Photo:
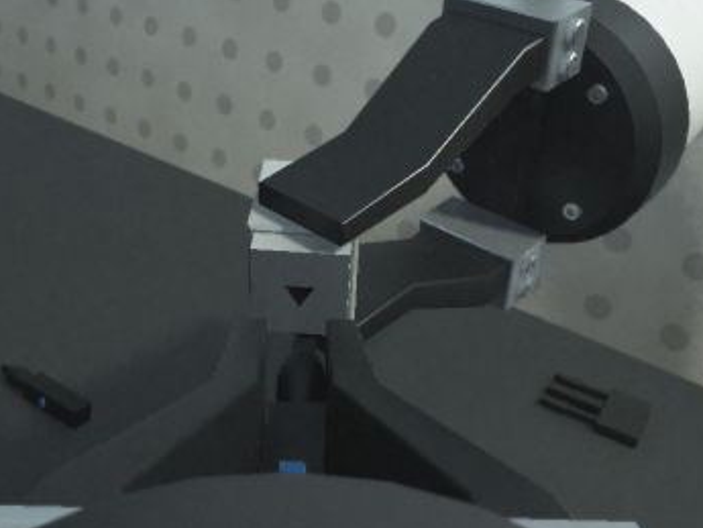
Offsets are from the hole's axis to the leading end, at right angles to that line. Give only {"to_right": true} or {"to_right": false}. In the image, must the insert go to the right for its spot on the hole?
{"to_right": false}

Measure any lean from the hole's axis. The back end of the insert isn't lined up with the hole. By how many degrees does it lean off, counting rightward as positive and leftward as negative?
+2°

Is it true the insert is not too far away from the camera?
No

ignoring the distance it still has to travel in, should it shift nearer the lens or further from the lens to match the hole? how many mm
nearer the lens, 3.2 mm
